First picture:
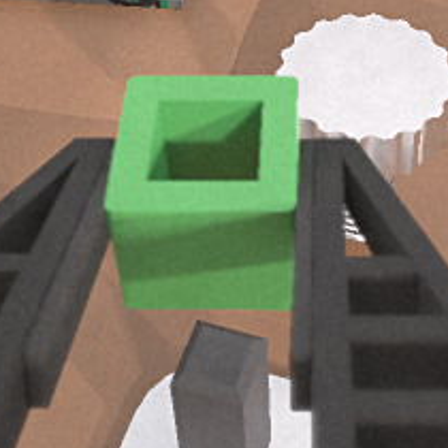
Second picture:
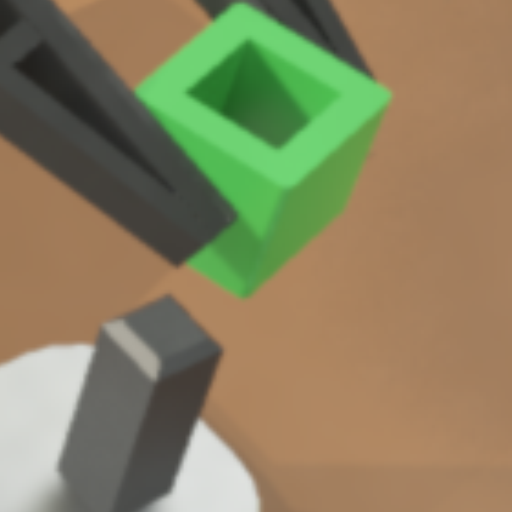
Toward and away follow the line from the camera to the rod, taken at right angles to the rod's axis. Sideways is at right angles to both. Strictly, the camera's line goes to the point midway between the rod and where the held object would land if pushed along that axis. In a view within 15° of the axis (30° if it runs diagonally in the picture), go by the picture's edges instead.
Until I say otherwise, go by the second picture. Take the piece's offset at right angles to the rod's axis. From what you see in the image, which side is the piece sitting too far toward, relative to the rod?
The right
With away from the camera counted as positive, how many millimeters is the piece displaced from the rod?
-1.4 mm
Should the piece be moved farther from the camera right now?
Yes
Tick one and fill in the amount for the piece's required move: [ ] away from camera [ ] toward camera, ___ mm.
Away from camera, 1.4 mm
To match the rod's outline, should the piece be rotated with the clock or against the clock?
with
